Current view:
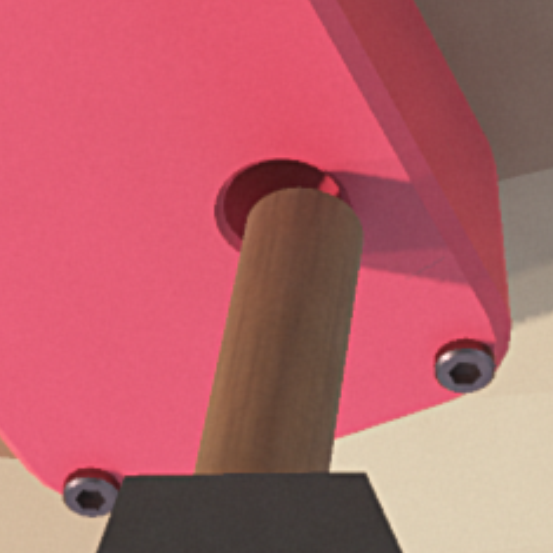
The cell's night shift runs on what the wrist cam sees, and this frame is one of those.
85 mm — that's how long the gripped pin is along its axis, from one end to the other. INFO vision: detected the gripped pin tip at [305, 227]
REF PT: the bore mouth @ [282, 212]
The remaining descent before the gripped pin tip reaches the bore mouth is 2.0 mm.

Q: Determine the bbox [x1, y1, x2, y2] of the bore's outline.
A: [223, 164, 342, 258]
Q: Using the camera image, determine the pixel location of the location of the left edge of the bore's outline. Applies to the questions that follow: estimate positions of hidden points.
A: [223, 211]
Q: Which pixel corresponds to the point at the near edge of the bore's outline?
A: [283, 164]
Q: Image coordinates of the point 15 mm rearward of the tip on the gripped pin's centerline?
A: [284, 346]
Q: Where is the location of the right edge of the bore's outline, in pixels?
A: [342, 213]
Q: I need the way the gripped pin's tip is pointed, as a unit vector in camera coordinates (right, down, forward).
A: [0.16, -0.67, 0.72]
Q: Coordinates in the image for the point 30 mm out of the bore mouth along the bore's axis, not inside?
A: [276, 459]
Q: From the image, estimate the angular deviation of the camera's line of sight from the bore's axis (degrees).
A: 38
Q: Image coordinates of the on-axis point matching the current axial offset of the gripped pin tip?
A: [282, 226]
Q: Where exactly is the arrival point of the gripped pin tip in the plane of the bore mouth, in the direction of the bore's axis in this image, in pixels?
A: [306, 212]
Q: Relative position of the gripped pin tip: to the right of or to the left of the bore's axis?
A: right
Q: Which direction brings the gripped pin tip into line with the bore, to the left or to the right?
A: left
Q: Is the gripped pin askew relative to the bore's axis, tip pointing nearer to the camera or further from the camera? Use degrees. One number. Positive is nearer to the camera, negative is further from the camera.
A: 1
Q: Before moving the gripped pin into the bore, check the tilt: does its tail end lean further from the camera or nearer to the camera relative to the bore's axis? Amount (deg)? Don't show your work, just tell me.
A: 1 degree further
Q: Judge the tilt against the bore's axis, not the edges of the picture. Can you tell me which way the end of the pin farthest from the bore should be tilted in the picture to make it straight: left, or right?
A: Right
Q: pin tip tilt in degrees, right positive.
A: 6
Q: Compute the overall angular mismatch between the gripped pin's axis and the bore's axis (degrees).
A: 6
